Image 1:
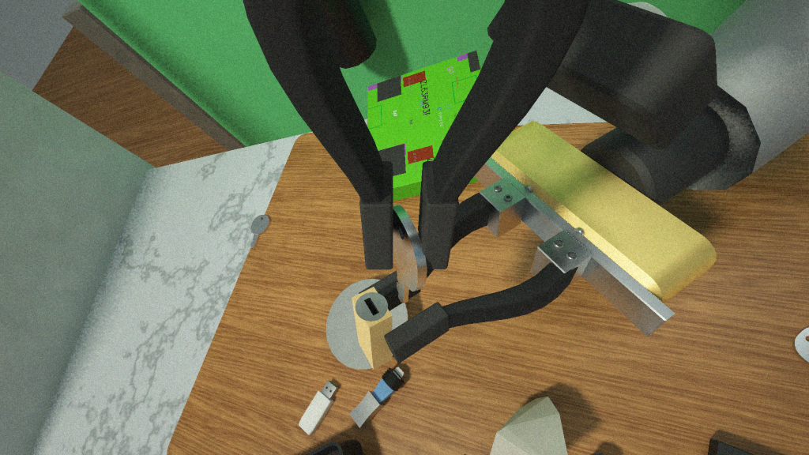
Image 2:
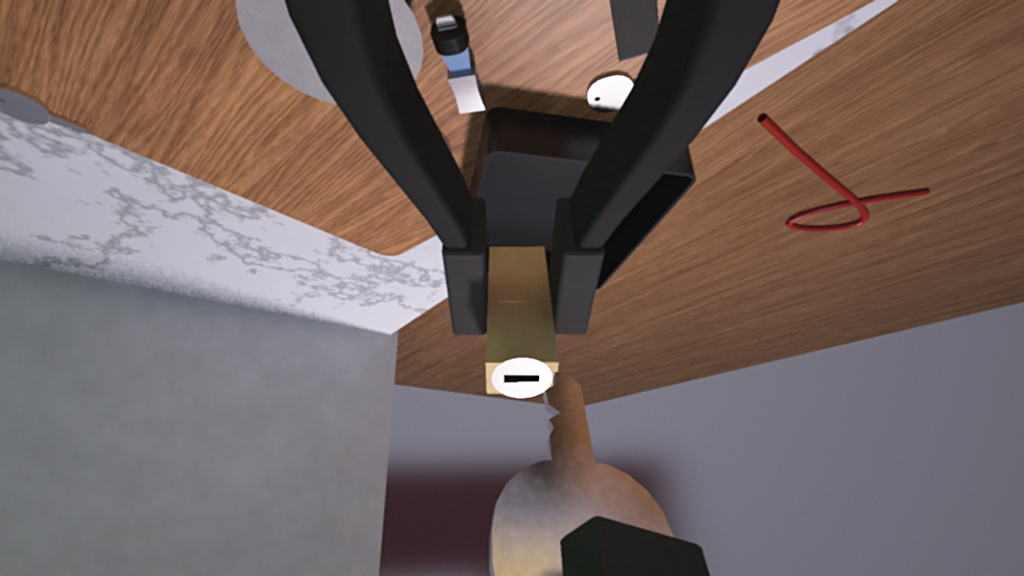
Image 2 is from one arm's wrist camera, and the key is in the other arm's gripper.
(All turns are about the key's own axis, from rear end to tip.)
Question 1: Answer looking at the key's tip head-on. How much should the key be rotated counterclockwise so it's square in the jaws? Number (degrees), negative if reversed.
+21.4
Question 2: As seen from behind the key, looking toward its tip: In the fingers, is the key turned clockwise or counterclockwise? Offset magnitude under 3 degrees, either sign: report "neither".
counterclockwise
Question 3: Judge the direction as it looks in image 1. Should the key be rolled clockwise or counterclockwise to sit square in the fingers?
clockwise
